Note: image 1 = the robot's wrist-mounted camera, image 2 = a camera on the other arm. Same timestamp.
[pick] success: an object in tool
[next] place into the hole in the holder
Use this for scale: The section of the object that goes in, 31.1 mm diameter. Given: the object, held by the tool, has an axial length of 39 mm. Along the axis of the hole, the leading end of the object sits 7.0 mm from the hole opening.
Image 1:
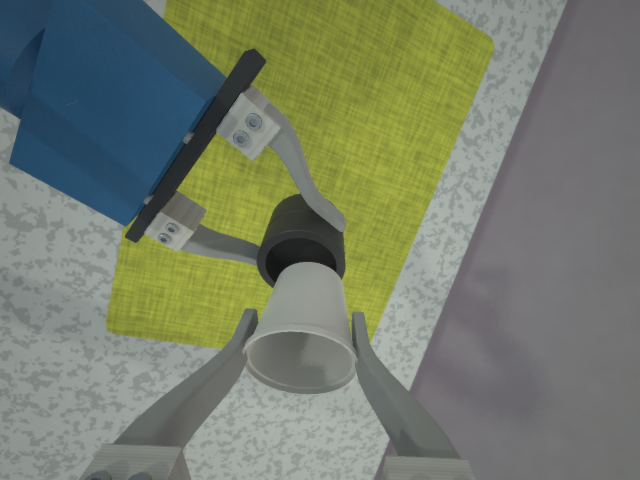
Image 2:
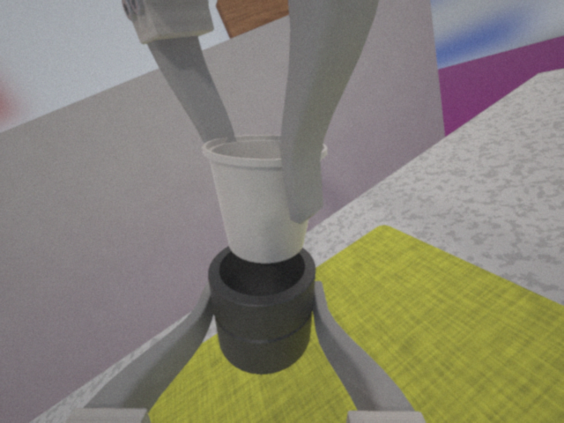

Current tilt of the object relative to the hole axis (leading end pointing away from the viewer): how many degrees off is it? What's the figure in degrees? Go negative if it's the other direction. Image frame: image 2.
1
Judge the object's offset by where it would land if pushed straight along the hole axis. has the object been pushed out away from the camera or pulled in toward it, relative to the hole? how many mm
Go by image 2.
pushed out away from the camera, 7.5 mm
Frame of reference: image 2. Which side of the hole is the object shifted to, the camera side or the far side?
The far side, 7.5 mm.
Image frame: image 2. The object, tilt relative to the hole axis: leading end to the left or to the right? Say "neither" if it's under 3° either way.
neither
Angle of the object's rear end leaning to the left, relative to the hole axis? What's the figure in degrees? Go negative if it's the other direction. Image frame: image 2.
-1
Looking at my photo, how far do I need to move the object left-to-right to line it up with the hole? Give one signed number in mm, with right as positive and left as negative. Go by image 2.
-2.0 mm
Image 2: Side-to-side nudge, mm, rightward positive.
-2.0 mm
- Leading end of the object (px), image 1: (309,287)
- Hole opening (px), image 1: (300,267)
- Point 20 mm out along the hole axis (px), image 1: (296,299)
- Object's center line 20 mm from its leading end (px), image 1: (305,322)
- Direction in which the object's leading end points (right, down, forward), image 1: [0.06, -0.58, 0.81]
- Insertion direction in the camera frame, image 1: [0.03, -0.58, 0.82]
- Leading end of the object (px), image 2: (266,239)
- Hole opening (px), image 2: (262,264)
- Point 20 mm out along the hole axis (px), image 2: (260,219)
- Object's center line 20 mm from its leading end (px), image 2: (266,194)
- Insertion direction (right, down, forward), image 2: [0.00, 0.90, 0.43]
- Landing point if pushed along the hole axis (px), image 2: (266,253)
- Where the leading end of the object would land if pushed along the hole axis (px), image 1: (310,277)
